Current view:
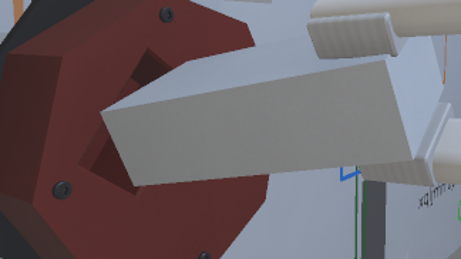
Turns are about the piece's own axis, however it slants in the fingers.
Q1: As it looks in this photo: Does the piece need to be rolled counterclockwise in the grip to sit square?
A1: Yes
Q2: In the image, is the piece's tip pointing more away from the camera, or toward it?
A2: Away
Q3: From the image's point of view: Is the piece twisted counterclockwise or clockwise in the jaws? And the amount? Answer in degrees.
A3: Clockwise, 13°
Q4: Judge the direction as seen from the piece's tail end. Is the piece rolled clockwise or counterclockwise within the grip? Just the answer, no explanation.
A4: Clockwise
